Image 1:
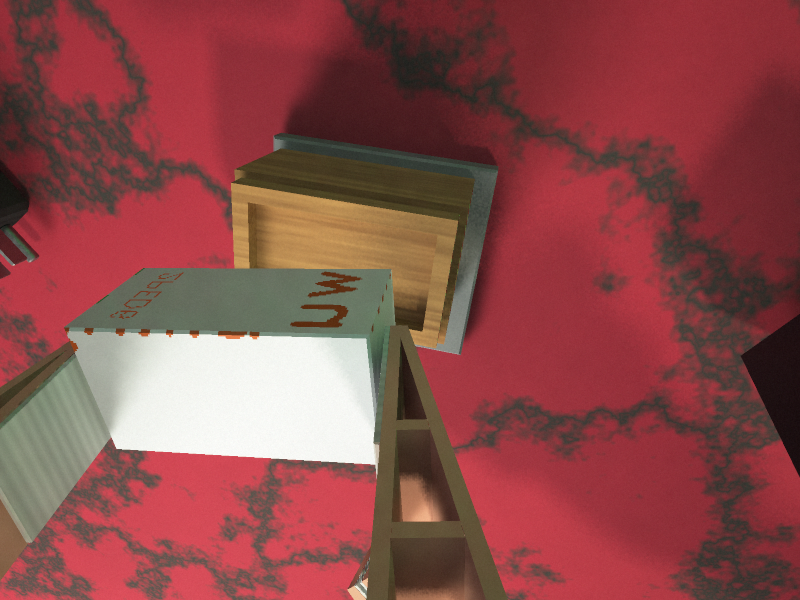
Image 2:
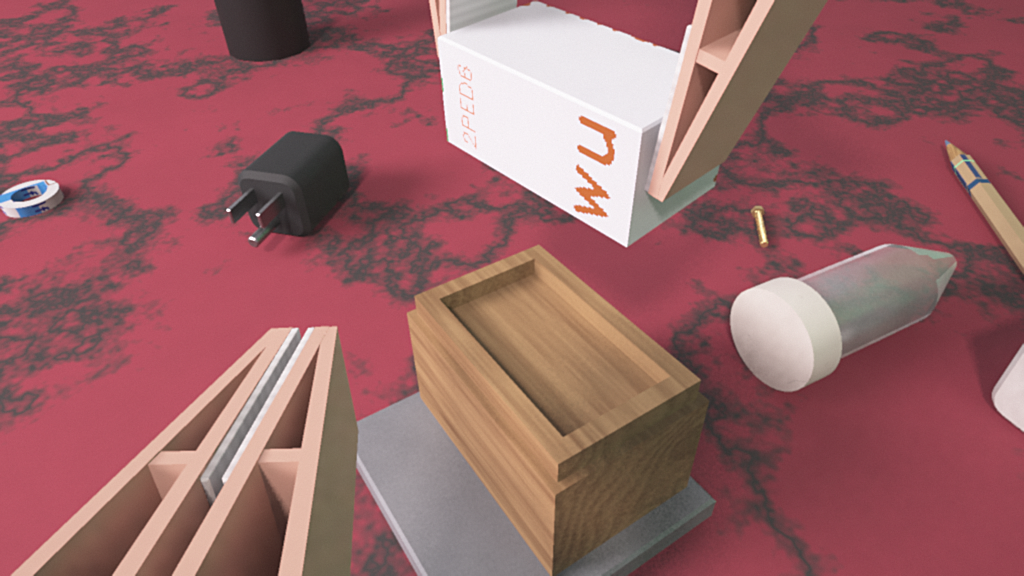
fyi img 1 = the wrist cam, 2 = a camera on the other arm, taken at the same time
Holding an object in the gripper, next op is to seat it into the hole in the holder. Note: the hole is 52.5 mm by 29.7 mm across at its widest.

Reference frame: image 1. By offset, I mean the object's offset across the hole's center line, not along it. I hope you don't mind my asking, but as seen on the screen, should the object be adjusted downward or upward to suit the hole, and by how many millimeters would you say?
Downward, 5.9 mm
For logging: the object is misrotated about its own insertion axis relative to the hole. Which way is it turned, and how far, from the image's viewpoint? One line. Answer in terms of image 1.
counterclockwise 9 degrees
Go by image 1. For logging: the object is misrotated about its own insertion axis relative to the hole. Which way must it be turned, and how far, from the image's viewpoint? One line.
clockwise 9 degrees
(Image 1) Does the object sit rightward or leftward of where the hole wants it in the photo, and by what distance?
Rightward, 0.6 mm
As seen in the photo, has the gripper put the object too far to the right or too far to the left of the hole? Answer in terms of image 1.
It has put it too far to the right.
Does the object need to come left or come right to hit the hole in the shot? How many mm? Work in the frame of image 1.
Left, 0.6 mm
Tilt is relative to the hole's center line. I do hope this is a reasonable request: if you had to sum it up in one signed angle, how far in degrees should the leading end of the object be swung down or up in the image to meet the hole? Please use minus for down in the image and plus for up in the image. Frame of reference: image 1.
-2°
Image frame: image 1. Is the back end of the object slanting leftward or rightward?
It slants rightward.
